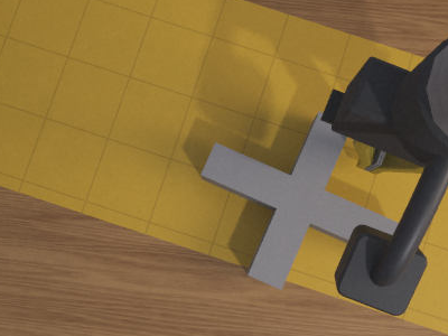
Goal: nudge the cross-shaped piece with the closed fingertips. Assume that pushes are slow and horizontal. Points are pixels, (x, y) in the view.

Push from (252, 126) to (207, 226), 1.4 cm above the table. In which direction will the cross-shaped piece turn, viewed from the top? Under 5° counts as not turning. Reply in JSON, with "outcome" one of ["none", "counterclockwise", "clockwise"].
{"outcome": "counterclockwise"}

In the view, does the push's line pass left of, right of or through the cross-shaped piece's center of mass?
Left of it

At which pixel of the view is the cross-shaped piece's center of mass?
(298, 200)
